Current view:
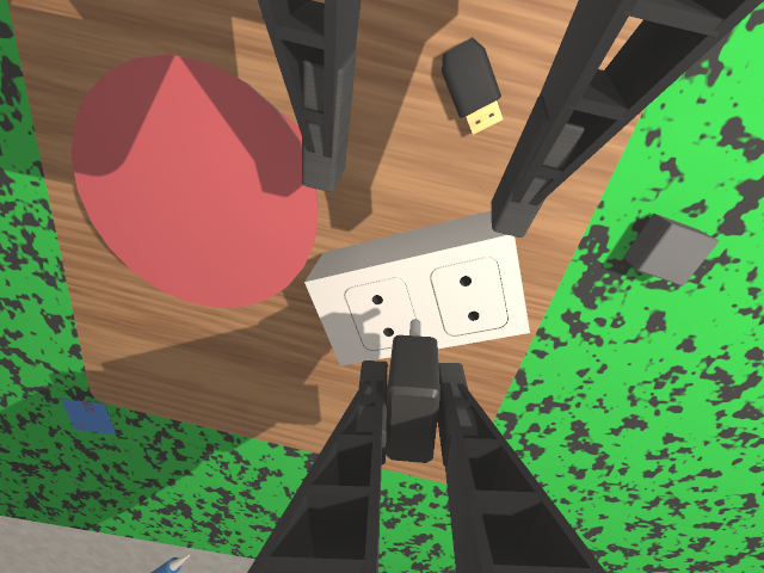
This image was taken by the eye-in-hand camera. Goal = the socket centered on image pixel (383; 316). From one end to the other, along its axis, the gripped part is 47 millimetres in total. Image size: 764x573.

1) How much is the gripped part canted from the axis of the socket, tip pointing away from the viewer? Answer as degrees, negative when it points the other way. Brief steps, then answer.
Tip at [414, 341]
30 mm back along its center line: [412, 392]
If it were straight, that would be at [411, 390]
The difference has a component of 1.3 px away from the viewer
At about 2.15 px/mm, that's 1.3 / 2.15 = 0.6 mm
Its back end leans asin(0.6 / 30) = 1° that way, so its tip points toward the viewer
So: -1
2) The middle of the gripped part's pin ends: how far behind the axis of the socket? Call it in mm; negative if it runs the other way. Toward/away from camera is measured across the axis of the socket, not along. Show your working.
Tip at [414, 341], socket at [383, 316]
Gap along the axis ≈ 25.3 mm
Pushed straight in, it lands at [416, 310]
Its miss has a component of 10.3 px toward the viewer
Scale that way ≈ 1.76 px/mm
Offset = 10.3 / 1.76 = 5.9 mm
So: -5.9
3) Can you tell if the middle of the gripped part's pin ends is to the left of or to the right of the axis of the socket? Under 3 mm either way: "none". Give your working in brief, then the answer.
Tip at [414, 341], socket at [383, 316]
Gap along the axis ≈ 25.3 mm
Pushed straight in, it lands at [416, 310]
Its miss has a component of 32.0 px to the right
Scale that way ≈ 2.07 px/mm
Offset = 32.0 / 2.07 = 15.5 mm
So: right
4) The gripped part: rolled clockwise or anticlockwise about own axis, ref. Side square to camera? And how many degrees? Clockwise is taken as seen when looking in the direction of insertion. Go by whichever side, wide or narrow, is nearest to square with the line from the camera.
1° clockwise
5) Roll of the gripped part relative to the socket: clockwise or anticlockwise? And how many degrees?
18° clockwise
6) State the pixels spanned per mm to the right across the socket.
2.0
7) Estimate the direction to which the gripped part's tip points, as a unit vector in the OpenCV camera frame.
[0.10, -0.48, 0.87]
